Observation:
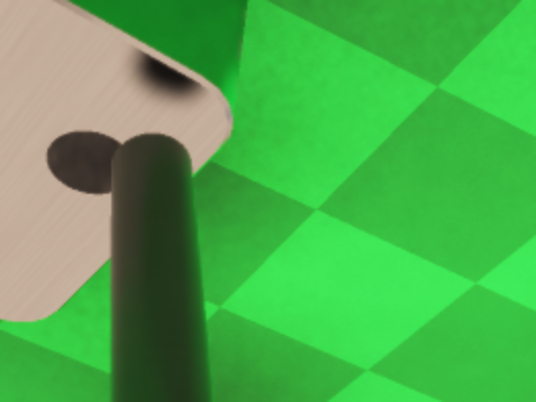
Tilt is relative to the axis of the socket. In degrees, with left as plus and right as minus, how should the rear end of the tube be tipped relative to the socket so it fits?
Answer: +7°
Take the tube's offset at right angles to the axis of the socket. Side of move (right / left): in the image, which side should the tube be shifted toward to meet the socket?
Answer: Left
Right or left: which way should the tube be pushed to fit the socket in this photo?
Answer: It should be pushed to the left.
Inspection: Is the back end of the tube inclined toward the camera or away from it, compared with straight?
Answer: The back end is inclined 13° toward the camera.
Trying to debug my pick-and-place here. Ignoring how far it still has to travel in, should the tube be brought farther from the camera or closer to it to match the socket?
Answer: Farther
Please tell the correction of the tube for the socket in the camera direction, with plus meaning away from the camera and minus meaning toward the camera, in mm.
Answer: +13 mm
